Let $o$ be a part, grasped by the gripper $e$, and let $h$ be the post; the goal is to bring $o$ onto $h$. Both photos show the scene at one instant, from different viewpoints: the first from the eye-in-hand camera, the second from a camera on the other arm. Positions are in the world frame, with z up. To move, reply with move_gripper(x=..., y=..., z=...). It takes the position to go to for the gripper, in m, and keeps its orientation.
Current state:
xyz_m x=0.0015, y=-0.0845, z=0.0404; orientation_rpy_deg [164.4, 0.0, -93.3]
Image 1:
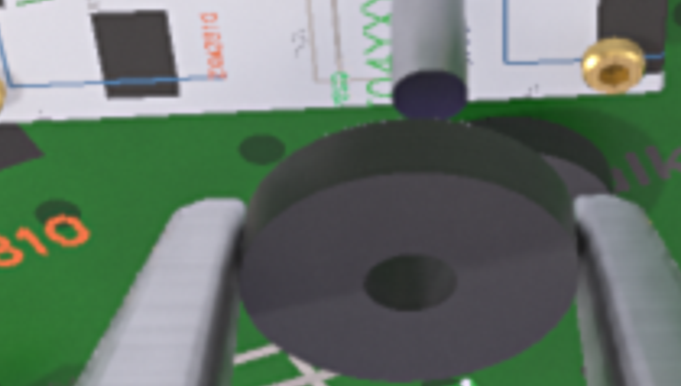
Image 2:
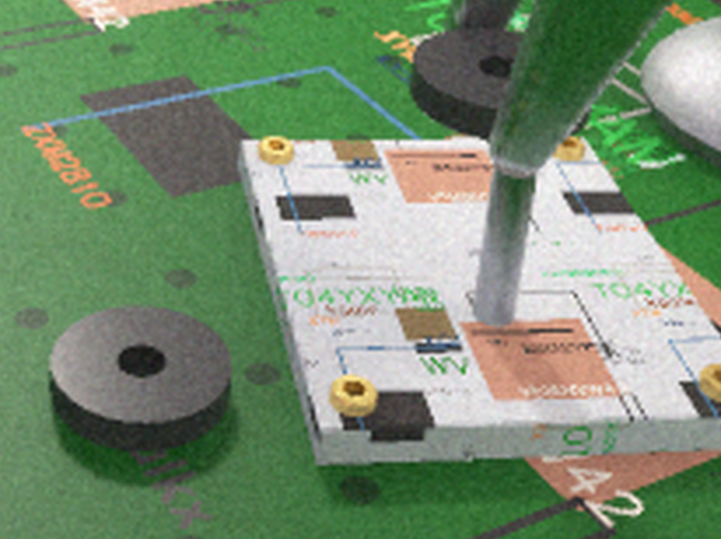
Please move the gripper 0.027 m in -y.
move_gripper(x=0.0015, y=-0.1115, z=0.0404)
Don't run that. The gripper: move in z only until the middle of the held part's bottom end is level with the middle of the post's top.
move_gripper(x=0.0015, y=-0.0845, z=0.0306)
